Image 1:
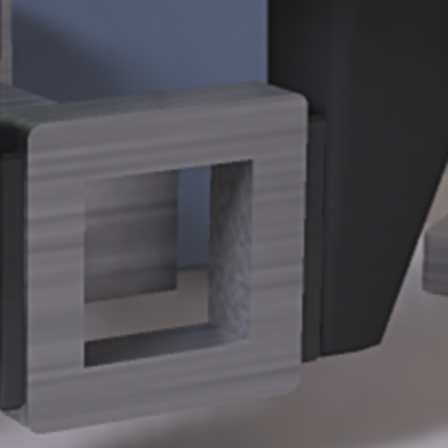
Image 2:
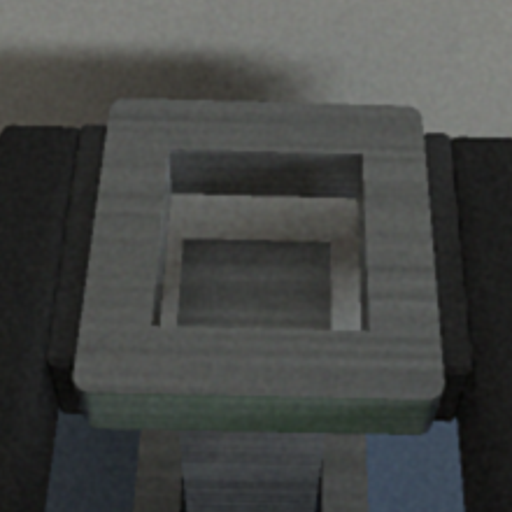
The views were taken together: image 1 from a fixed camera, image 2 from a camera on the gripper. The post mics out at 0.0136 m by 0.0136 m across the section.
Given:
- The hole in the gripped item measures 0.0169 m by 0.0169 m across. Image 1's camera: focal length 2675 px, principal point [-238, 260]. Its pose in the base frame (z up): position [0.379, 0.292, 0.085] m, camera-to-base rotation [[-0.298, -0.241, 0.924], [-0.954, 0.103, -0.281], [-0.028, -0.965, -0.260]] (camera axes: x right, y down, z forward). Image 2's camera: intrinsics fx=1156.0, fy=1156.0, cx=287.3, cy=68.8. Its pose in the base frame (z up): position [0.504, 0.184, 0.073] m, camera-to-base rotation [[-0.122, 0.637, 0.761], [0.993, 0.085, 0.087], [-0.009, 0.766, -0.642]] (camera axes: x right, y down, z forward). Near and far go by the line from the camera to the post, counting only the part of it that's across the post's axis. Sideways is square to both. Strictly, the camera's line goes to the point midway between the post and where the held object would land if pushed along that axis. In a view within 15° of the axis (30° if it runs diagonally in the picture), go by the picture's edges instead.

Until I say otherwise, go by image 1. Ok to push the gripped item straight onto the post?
Yes. It's lined up and straight, so push it straight on.
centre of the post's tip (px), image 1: [113, 227]
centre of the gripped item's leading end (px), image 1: [128, 245]
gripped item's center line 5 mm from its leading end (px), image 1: [157, 258]
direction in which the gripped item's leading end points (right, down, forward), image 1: [-0.38, -0.23, 0.89]
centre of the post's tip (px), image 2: [254, 305]
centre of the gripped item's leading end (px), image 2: [262, 277]
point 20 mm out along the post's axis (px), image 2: [257, 177]
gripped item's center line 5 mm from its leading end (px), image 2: [262, 247]
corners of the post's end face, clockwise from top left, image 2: [183, 238], [330, 241], [332, 379], [172, 376]
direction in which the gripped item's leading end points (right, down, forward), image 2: [-0.03, 0.64, 0.77]
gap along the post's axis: 4 mm
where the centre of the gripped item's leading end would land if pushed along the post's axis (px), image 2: [261, 299]
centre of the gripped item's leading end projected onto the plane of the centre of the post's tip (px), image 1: [107, 236]
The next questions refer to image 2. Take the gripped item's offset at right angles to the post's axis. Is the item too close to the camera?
No.
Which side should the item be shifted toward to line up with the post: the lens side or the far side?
the lens side
